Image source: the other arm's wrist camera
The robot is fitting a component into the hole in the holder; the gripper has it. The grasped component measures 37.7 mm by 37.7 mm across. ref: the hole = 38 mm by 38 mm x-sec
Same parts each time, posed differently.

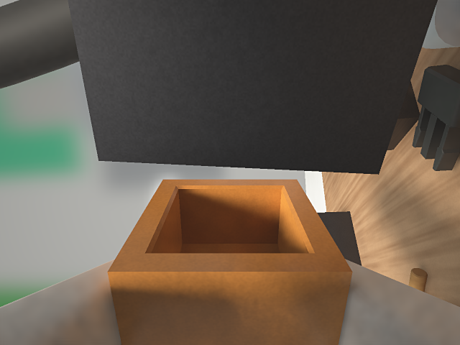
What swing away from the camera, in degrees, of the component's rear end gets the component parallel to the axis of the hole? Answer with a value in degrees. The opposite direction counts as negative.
7

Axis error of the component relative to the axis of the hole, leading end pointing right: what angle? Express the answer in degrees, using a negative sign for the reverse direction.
-3

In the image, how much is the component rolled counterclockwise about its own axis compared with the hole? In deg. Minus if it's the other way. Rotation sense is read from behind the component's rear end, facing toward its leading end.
-1

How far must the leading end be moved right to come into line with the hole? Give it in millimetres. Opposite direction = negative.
-1.8

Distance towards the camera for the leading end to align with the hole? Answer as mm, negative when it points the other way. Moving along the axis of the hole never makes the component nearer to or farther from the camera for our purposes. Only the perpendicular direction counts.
-20.1

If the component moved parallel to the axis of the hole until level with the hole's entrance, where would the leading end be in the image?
x=236, y=253

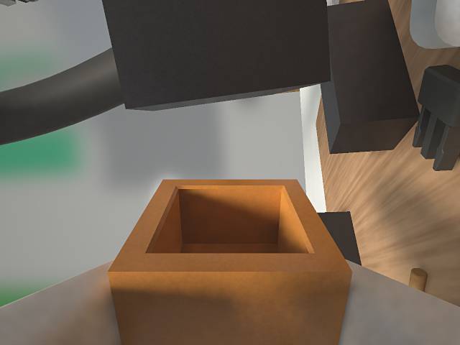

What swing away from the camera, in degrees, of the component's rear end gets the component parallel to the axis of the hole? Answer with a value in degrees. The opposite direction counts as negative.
-8

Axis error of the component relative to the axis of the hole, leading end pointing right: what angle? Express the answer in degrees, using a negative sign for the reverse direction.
8

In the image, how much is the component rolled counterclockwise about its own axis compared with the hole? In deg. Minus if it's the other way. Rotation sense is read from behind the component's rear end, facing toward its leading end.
9

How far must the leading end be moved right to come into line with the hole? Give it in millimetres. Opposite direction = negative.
2.3

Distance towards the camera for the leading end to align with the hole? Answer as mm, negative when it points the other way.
-3.8

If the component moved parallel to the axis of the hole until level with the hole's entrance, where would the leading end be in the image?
x=222, y=218

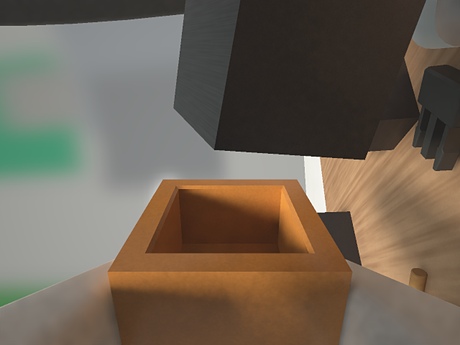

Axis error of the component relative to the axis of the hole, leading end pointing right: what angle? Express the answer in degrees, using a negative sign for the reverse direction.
-11

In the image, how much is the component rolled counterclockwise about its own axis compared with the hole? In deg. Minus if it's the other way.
22

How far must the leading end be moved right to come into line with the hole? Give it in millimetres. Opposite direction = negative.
-7.6

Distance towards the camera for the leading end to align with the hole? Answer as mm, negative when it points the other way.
-1.5

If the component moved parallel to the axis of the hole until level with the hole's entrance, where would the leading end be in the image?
x=255, y=215

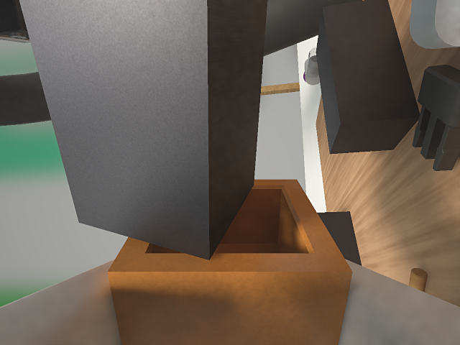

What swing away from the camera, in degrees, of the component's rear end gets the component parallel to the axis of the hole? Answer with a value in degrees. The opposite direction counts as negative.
6

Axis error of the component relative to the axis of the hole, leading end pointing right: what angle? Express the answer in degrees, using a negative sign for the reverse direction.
-1

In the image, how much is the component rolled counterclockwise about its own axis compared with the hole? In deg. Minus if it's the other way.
-20

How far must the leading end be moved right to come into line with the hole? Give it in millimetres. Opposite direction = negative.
15.7

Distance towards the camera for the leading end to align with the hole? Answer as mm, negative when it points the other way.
3.0

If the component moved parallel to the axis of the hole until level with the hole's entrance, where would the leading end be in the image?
x=177, y=209

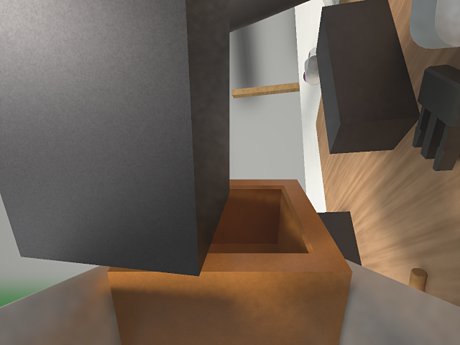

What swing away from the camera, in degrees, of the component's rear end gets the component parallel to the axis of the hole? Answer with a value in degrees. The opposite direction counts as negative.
0

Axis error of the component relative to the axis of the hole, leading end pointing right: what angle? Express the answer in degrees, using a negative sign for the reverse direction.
0

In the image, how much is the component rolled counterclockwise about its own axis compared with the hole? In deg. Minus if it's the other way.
-9

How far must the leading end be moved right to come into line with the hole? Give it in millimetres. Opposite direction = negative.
23.0

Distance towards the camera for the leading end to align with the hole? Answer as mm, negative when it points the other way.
-7.5

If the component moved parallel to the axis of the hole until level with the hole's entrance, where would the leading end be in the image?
x=148, y=232

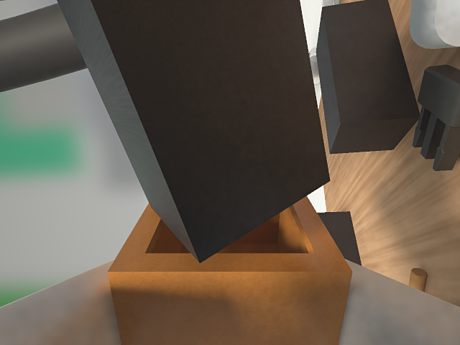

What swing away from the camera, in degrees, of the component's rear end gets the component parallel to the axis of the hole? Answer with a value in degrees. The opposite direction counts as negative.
1

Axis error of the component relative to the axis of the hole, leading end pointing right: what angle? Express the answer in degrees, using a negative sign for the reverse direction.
16

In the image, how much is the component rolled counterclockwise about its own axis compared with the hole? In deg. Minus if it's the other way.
31

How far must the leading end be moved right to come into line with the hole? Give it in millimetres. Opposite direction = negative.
-0.2

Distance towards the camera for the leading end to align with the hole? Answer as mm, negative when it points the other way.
-3.6

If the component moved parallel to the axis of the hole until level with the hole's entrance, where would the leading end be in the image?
x=230, y=218

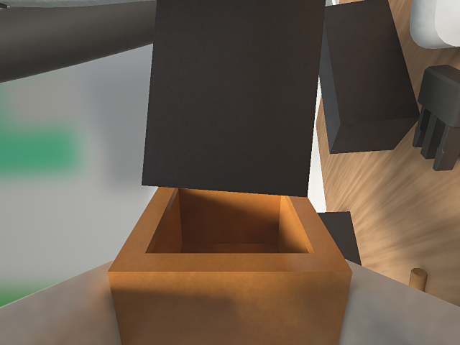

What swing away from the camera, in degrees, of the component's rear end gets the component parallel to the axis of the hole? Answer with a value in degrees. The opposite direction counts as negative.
-20

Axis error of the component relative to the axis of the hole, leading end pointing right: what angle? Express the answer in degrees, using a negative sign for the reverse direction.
-6

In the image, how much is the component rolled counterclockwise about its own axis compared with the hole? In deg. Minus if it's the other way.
10

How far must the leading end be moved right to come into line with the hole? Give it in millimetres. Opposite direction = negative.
3.7

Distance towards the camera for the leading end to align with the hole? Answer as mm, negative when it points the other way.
0.0

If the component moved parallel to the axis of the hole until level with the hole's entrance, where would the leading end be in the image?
x=217, y=212

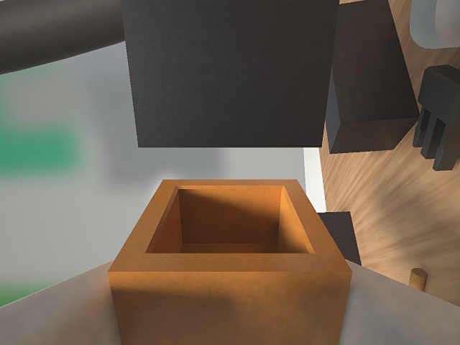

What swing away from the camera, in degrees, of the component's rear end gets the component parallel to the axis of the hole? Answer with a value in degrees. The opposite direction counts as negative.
0

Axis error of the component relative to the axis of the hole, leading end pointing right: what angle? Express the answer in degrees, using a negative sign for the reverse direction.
0

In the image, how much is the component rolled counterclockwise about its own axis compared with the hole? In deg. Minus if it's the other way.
0

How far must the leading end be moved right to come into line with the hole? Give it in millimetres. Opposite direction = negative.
0.0

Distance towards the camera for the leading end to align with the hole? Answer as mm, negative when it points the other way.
0.0

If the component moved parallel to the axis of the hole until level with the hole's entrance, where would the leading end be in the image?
x=230, y=211
